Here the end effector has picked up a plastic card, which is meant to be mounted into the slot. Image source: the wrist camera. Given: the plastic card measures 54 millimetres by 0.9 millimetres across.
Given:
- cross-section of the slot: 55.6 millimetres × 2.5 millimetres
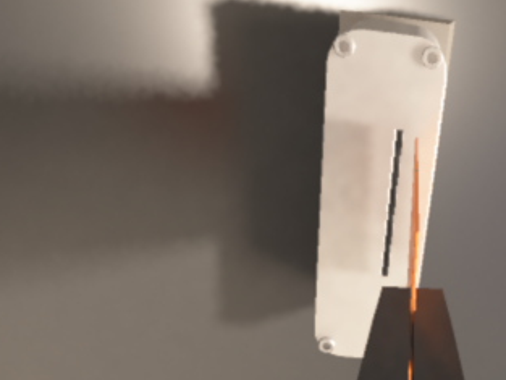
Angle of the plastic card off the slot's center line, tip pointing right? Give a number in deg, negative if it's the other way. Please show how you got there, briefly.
Tip at [412, 214]
50 mm back along its center line: [411, 275]
If it were straight, that would be at [411, 275]
The difference has a component of 0.0 px left
At about 3.56 px/mm, that's 0.0 / 3.56 = 0.0 mm
Its back end leans asin(0.0 / 50) = 0° that way
Answer: 0

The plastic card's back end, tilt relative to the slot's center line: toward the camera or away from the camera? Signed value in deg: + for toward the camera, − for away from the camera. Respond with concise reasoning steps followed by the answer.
If it were straight, the plastic card would be seen about 20° from end-on
It's seen about 20° from end-on
Its back end leans 20 - 20 = 0°
Answer: 0

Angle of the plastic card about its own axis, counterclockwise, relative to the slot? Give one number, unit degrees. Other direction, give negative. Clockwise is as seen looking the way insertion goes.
4
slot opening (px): [391, 207]
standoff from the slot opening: 7.8 mm
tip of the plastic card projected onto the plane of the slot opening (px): [412, 207]
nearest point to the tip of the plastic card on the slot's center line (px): [390, 215]
